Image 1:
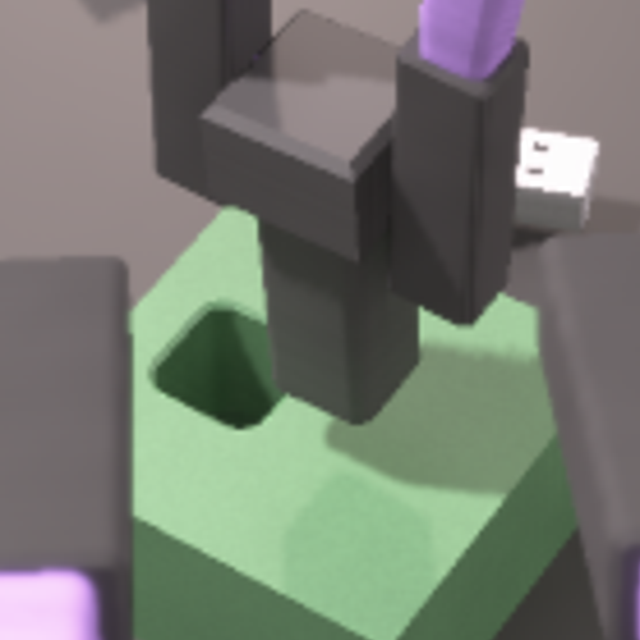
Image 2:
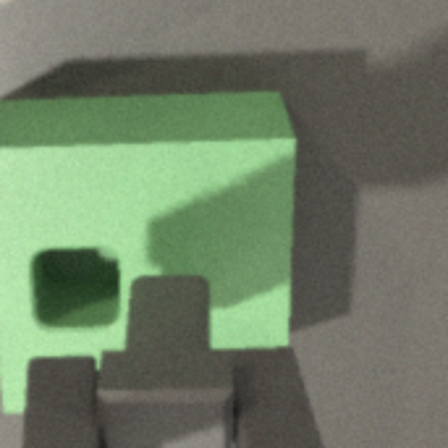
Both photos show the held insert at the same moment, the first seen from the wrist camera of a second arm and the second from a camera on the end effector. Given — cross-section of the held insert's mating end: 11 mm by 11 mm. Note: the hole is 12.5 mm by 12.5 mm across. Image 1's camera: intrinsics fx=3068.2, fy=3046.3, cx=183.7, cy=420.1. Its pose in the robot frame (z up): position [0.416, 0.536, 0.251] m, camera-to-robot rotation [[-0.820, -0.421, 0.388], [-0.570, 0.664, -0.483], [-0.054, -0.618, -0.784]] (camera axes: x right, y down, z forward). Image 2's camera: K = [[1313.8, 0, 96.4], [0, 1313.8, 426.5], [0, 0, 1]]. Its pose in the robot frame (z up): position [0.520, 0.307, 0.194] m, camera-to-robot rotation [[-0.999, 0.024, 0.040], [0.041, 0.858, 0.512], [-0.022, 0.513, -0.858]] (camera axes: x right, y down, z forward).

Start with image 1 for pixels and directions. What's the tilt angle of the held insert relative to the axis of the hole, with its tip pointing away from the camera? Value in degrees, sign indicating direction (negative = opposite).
-1.4
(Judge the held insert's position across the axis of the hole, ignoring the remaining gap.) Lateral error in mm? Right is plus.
10.8 mm
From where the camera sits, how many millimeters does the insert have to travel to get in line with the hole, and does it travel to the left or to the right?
10.8 mm, to the left
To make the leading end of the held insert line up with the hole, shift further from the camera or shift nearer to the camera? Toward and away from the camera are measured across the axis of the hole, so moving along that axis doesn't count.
further
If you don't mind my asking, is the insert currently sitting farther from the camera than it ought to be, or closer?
closer
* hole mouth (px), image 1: [232, 363]
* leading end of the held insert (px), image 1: [346, 368]
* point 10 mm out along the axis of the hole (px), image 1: [228, 296]
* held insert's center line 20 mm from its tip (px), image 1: [336, 222]
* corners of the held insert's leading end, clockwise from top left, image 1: [329, 308], [428, 353], [364, 430], [264, 384]
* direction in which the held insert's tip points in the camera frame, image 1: [0.09, 0.64, 0.77]
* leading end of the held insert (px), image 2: [170, 311]
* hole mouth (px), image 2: [77, 290]
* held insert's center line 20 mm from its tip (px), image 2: [167, 380]
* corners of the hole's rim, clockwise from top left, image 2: [31, 251], [119, 248], [121, 327], [36, 330]
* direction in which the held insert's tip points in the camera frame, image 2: [0.06, -0.51, 0.86]
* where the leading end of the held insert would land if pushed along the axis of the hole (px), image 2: [168, 287]
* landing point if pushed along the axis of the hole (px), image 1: [347, 420]
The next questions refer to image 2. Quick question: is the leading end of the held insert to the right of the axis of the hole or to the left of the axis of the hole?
right
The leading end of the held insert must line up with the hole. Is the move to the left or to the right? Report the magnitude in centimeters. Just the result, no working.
1.32 cm left
